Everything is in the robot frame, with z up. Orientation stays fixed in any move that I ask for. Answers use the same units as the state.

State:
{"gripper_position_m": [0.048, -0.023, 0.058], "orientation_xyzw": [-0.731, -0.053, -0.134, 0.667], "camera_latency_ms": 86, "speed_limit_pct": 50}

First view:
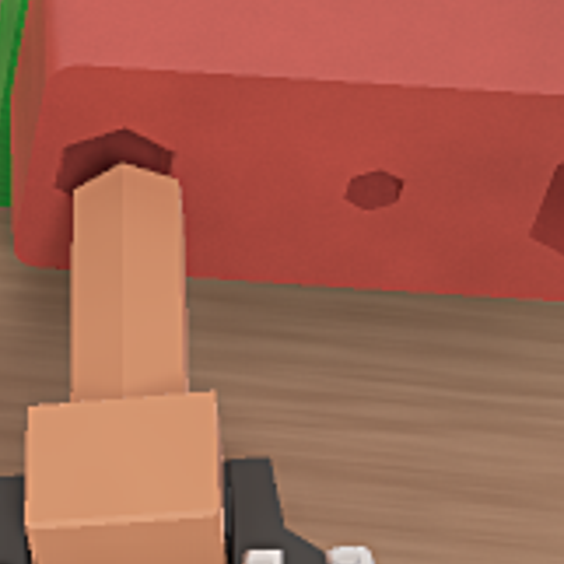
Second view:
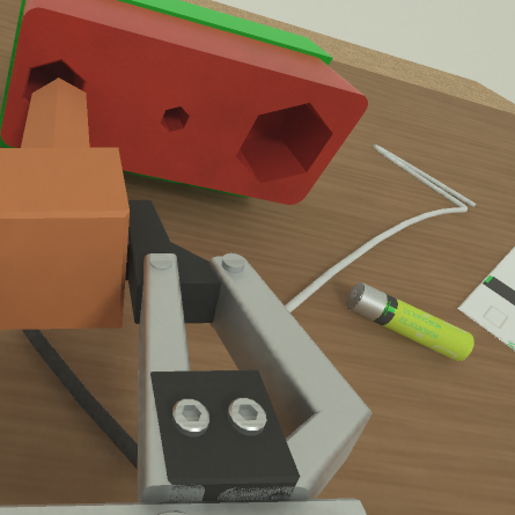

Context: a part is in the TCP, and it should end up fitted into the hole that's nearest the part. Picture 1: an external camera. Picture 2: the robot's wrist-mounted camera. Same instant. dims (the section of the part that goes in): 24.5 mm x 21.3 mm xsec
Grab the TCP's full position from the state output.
[0.048, -0.023, 0.058]

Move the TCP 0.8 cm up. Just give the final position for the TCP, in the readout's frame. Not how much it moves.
[0.048, -0.023, 0.066]
